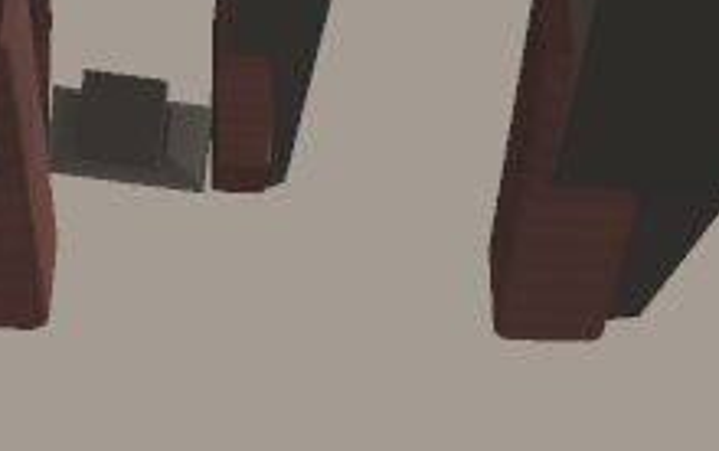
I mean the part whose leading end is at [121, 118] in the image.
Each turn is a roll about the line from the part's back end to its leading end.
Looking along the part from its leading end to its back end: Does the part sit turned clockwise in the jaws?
yes
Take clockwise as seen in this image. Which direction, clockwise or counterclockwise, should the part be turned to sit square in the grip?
counterclockwise
